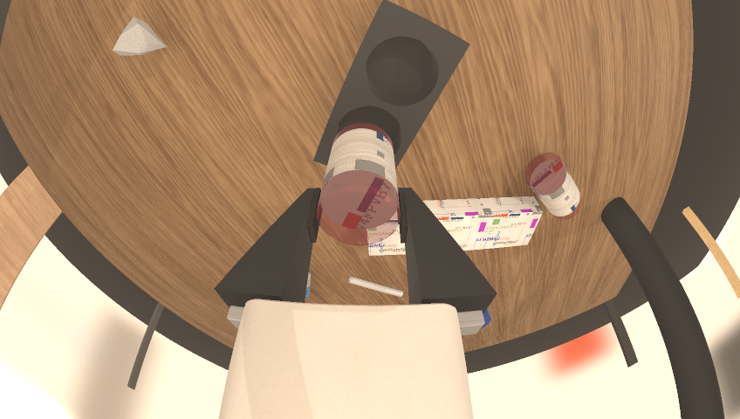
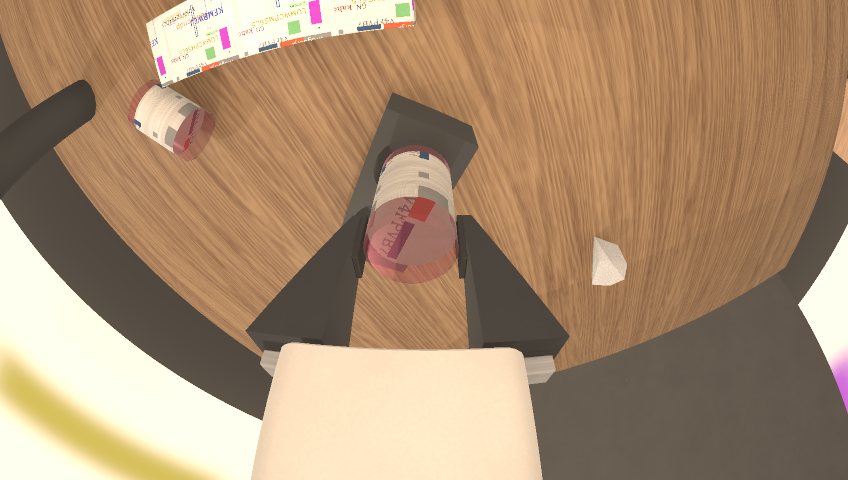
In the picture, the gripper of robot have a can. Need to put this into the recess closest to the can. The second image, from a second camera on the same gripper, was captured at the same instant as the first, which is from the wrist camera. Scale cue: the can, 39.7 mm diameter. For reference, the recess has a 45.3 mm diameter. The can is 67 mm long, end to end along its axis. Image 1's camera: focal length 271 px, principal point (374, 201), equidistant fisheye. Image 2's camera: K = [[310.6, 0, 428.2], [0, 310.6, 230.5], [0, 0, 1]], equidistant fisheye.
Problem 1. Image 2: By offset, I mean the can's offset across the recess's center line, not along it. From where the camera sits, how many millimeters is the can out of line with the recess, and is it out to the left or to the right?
3.5 mm, to the right
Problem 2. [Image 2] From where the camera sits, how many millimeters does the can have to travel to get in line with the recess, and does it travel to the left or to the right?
3.5 mm, to the left
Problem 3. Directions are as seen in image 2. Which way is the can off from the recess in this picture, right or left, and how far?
Right, 3.5 mm
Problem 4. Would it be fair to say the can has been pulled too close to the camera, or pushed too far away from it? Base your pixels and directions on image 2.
pulled
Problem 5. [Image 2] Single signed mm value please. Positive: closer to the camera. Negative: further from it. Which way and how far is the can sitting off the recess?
4.5
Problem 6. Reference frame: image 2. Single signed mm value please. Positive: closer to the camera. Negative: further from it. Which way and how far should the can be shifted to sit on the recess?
-4.5
